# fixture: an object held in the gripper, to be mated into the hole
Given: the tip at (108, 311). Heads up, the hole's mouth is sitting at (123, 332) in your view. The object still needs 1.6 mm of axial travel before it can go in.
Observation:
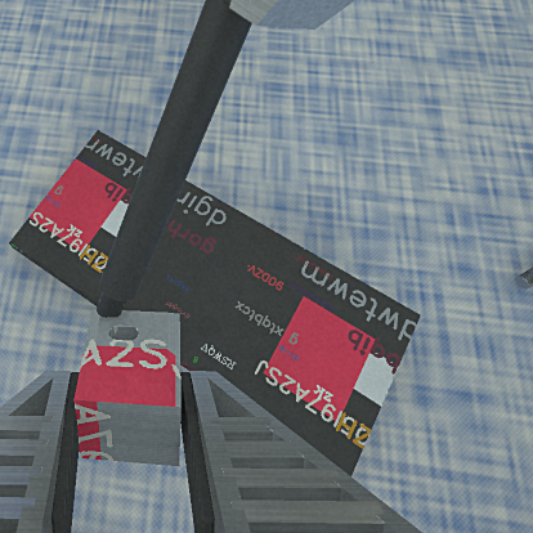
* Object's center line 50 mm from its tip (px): (213, 50)
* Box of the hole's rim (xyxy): [109, 325, 138, 340]
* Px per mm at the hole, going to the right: 5.9
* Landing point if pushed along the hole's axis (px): (109, 318)
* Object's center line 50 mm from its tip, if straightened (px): (92, 22)
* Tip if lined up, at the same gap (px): (123, 325)
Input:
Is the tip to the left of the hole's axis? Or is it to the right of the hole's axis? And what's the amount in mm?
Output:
Left, 2.4 mm
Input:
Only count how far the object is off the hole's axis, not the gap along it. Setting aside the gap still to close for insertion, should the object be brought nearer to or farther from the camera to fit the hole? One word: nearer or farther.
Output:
nearer
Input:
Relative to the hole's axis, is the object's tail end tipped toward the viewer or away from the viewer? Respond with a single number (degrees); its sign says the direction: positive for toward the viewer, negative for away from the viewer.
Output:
8
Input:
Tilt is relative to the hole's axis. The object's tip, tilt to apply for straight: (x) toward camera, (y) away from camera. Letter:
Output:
x
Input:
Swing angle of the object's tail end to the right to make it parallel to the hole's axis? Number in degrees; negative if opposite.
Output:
-17
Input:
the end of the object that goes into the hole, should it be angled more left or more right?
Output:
right
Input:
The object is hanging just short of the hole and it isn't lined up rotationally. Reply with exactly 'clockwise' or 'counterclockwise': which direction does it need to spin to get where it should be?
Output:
clockwise
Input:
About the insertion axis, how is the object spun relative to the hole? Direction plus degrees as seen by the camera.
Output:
CCW 20°
